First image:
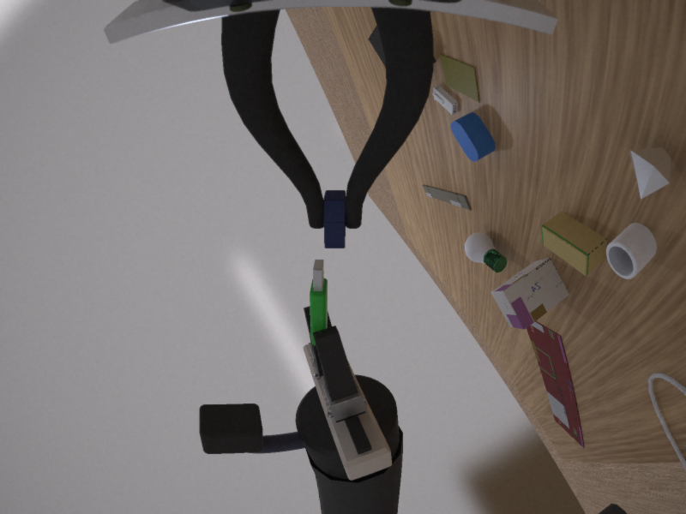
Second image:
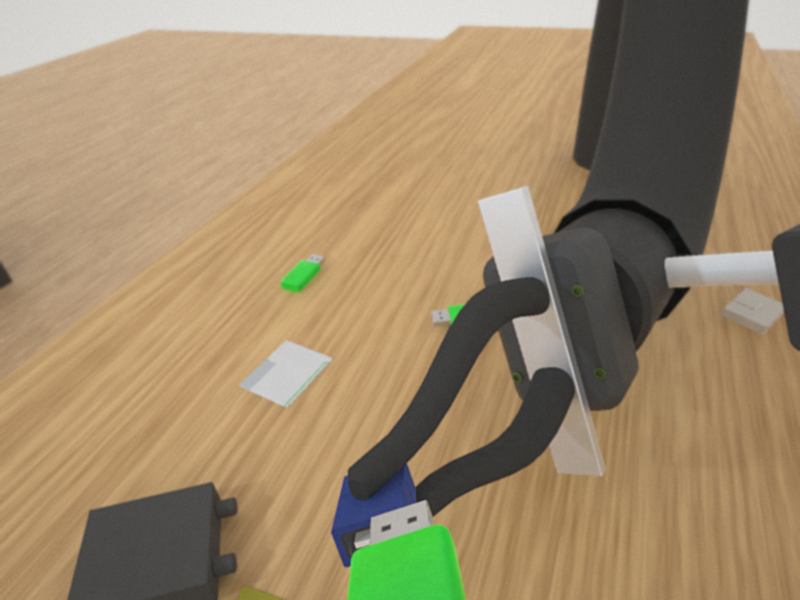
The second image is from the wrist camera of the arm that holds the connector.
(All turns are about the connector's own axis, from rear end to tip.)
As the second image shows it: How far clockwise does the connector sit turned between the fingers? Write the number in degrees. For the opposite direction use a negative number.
-18

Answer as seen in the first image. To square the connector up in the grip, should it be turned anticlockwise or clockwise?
Anticlockwise

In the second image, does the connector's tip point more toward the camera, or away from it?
Away

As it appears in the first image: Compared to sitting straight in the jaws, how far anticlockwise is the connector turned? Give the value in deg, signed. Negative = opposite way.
-18

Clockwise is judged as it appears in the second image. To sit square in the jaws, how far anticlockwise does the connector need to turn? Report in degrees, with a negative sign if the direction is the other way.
-18
